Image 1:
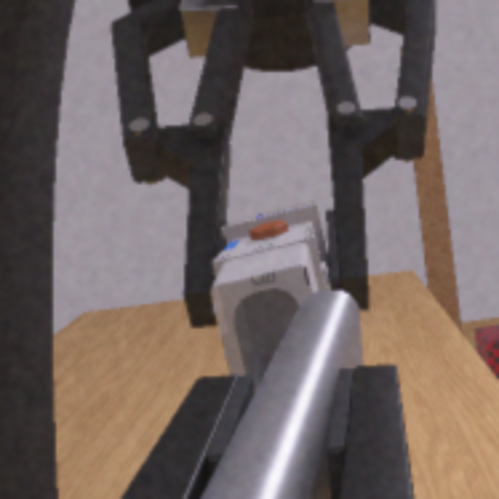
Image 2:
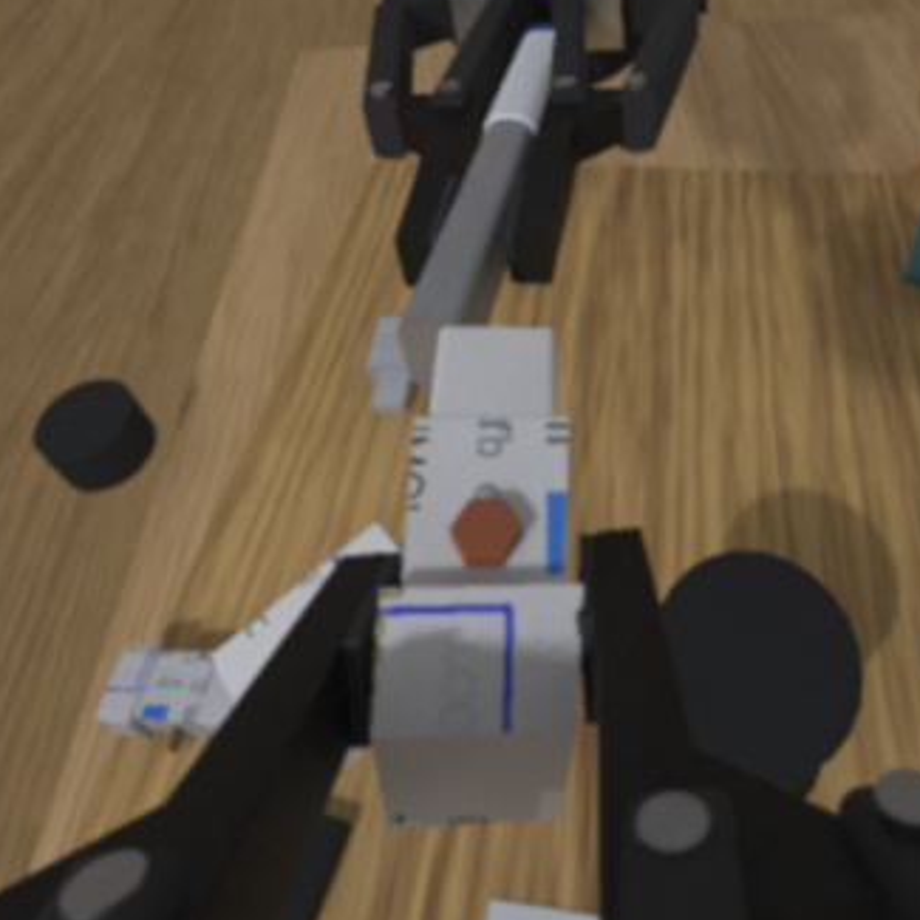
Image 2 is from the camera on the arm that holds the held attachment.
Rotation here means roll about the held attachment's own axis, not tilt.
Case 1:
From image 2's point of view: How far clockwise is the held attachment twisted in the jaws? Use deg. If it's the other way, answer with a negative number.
8.5
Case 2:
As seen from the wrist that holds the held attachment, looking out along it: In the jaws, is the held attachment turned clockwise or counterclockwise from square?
clockwise
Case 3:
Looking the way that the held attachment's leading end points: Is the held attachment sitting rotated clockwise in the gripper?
yes
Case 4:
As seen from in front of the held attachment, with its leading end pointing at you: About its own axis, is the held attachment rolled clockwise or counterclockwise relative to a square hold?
counterclockwise
